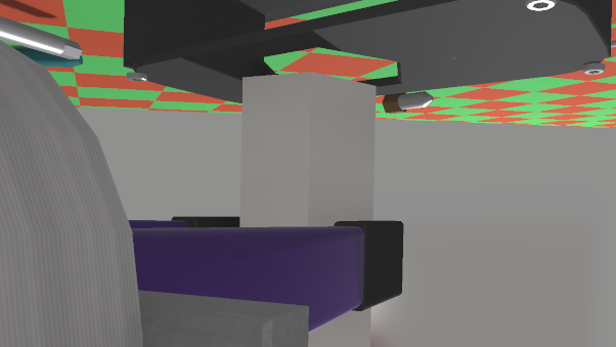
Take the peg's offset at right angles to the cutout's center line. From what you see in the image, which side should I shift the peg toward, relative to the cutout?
The right

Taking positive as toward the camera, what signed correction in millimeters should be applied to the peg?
+9 mm

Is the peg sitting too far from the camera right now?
Yes
